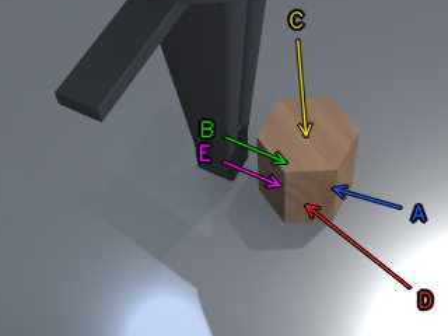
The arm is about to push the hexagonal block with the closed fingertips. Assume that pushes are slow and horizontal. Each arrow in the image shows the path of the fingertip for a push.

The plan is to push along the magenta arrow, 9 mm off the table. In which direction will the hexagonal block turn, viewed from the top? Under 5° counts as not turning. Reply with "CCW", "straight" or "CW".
CCW
